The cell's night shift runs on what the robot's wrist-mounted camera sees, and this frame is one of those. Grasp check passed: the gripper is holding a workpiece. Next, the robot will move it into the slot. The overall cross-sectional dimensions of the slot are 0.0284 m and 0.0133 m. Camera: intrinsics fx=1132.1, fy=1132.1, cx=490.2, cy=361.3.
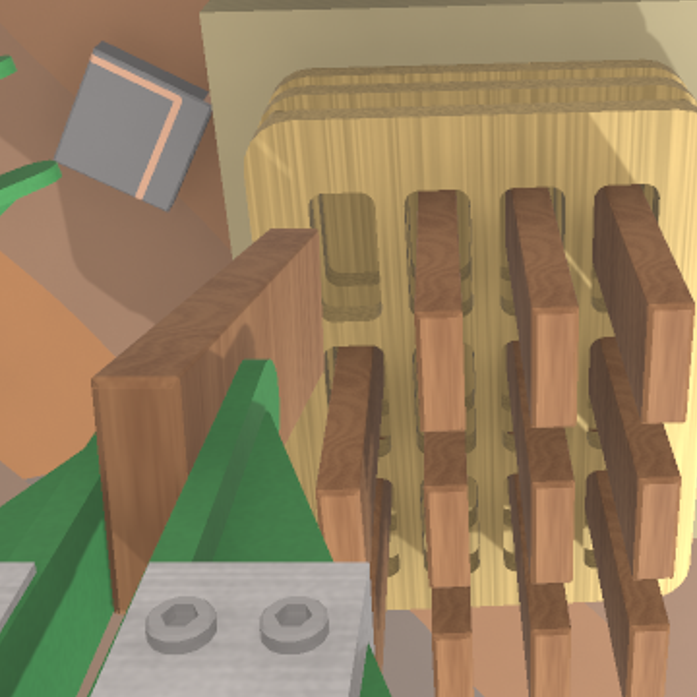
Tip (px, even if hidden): (297, 299)
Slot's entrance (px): (346, 259)
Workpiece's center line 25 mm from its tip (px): (267, 340)
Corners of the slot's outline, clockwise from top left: (307, 194), (374, 192), (383, 320), (319, 322)
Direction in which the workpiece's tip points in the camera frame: [0.00, -0.27, 0.96]
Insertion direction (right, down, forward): [-0.04, -0.48, 0.88]
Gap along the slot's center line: 50.2 mm
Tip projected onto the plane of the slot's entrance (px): (324, 190)

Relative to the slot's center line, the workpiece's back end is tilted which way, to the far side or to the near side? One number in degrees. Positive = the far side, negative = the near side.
-12

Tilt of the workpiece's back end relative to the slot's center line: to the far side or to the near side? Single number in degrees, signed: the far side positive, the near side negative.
-12

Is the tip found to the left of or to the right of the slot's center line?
Left

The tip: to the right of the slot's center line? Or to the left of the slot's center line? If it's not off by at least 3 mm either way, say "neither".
Left

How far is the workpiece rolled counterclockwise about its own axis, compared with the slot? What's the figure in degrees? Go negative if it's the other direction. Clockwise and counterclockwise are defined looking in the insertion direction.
-1

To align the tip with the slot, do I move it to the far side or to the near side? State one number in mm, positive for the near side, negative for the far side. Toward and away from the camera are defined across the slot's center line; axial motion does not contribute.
-13.6

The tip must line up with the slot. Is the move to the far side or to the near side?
Far side

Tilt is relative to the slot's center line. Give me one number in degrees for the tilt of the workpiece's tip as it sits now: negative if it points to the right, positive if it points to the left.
-6°

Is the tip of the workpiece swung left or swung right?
It's swung right.
